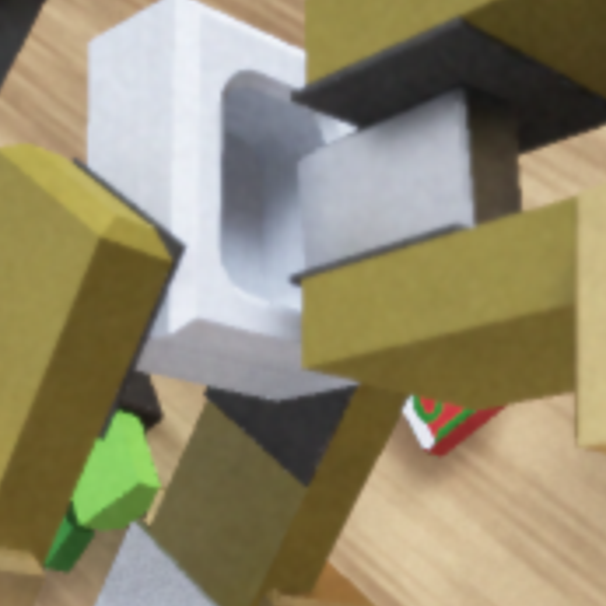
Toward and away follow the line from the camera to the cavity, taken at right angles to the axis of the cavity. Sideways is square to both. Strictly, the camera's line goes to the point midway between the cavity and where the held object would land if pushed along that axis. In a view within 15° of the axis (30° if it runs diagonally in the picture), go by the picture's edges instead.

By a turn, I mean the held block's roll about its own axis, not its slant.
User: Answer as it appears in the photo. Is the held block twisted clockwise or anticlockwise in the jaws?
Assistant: Anticlockwise
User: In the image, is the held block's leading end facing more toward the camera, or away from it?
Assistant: Away
